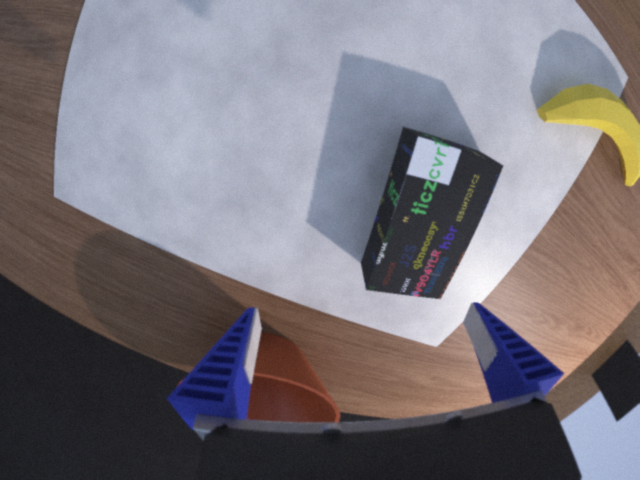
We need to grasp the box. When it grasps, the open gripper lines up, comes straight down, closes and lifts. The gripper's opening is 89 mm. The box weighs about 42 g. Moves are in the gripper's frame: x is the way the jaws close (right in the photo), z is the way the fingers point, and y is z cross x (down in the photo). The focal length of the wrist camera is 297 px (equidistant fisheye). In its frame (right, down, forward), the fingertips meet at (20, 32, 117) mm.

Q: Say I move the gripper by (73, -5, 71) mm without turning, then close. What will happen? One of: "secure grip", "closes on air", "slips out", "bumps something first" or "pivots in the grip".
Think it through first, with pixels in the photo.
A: Open fingertips: (399, 223) and (516, 225)
Their height above the table: 19 mm
Way in: a finger hits the box at (400, 240).
Answer: bumps something first

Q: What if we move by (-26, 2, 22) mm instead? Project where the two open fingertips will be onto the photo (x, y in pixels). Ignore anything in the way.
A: (214, 285) and (400, 286)

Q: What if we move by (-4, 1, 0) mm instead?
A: (250, 320) and (457, 315)
